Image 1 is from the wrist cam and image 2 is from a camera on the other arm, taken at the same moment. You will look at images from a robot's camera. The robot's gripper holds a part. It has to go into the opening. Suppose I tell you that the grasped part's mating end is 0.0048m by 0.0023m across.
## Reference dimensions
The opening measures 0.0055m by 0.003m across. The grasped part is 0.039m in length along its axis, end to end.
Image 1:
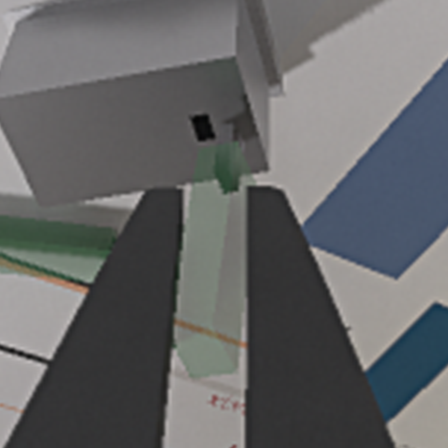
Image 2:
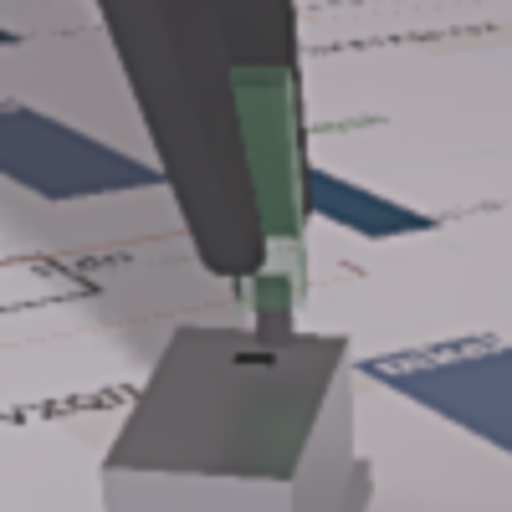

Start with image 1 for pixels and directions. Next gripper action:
Tilt the part's tail end 4° right, pivoting on its tip. Turn it 6° clockwise, as seen from its tail end. Shift the part 4.7 mm left and 0.7 mm closer to the camera. Then push it straight in.
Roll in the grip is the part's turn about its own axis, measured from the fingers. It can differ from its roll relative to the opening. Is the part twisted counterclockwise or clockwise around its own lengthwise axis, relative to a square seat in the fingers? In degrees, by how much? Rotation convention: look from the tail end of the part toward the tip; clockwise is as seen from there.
Hard to tell from this view: probably between 13° counterclockwise and 44° counterclockwise. I'd look again from closer, or from another side.
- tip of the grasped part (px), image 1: [232, 133]
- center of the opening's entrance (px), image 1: [202, 127]
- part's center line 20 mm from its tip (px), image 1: [218, 234]
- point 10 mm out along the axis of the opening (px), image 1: [199, 174]
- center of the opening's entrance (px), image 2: [255, 358]
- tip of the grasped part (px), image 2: [276, 343]
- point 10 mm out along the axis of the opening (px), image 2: [250, 290]
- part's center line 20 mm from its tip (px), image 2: [264, 210]
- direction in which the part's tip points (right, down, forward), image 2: [0.02, 0.79, 0.62]
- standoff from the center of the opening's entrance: 0.2 mm
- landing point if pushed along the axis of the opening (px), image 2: [276, 345]
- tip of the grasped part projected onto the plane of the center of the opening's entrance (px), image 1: [232, 132]
